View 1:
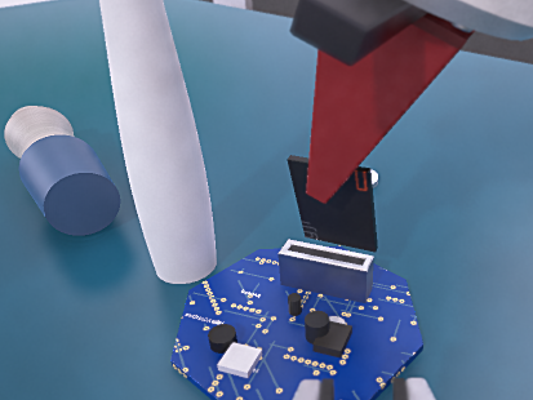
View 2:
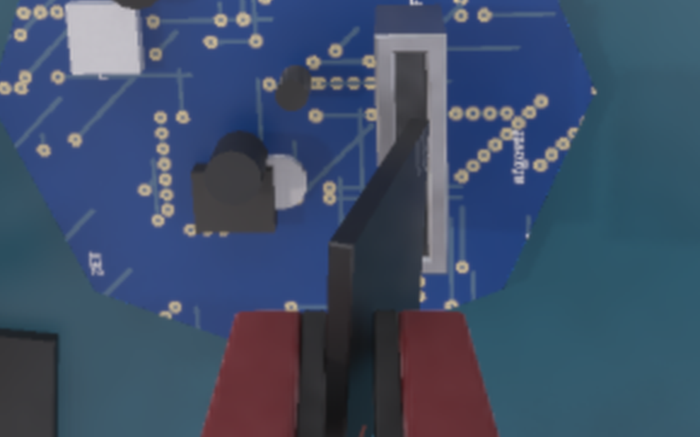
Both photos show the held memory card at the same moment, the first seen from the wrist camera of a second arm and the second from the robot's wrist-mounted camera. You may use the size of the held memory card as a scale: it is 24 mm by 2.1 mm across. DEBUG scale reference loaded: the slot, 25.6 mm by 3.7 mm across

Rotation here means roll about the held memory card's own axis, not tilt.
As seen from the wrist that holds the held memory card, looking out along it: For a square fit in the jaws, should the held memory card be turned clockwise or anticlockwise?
Anticlockwise
